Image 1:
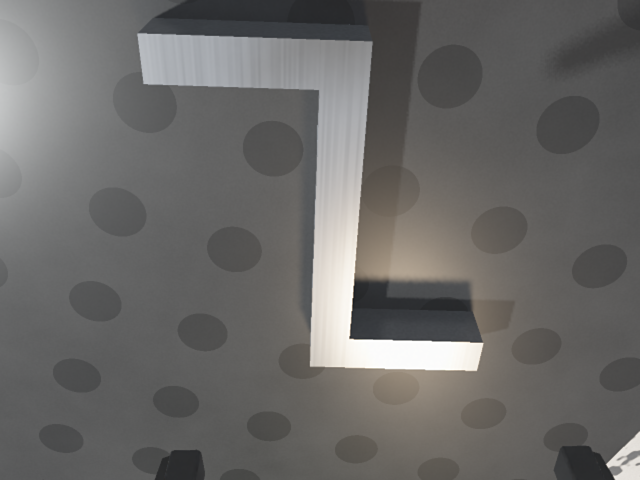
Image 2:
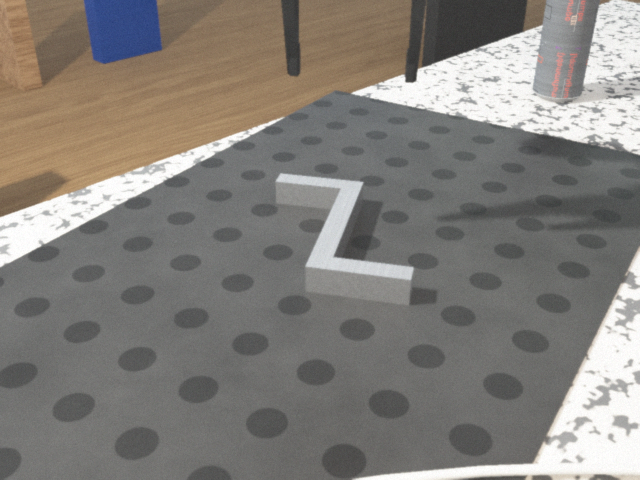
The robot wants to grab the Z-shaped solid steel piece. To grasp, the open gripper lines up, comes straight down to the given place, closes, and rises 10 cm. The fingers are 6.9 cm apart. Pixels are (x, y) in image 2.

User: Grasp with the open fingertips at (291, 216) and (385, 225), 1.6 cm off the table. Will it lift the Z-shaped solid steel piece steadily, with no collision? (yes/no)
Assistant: yes
